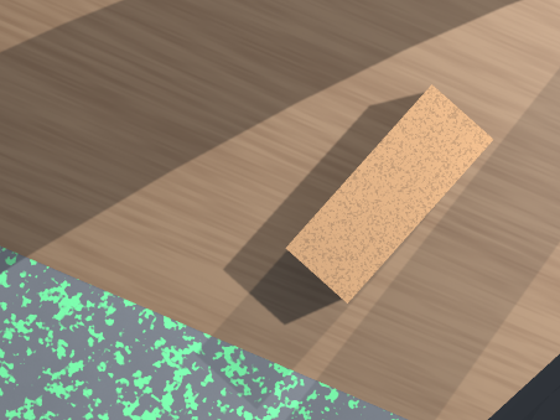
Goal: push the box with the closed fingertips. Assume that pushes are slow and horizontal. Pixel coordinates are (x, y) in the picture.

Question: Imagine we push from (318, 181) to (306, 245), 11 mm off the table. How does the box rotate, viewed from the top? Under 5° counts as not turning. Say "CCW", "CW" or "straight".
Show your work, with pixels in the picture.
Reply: In the picture, it goes mostly down.
The center of mass is at (389, 193).
The push's line passes left of the center of mass.
Pushing down, left of the center of mass, turns it counterclockwise.
Answer: CCW
